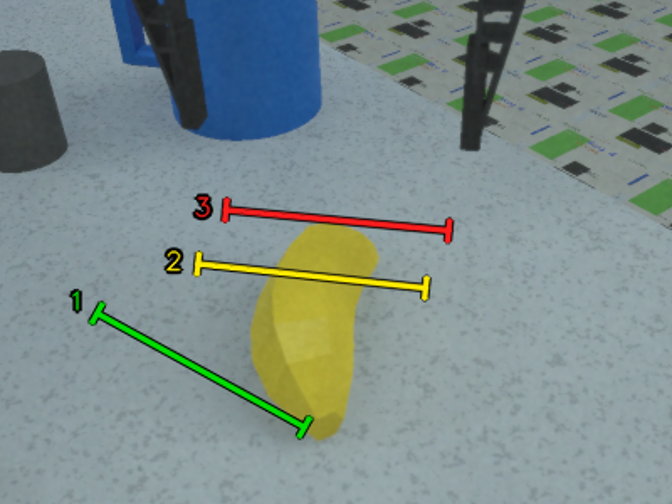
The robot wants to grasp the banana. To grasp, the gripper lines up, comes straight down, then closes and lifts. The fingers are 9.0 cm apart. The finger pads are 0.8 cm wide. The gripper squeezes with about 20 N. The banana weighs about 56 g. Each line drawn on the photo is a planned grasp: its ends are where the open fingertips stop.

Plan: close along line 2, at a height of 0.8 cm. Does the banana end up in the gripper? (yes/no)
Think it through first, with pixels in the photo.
Open fingertips: (198, 263) and (425, 288)
Way in: clear.
The fingers overlap it by 2.2 cm from their tips.
Width at the pads: 3.4 cm
Once gripped, the pads press on it head-on.
Weight: about 56 g
Center of mass: (315, 306), 2.4 cm horizontally from the middle of where it's gripped
The pads can hold that.
Answer: yes
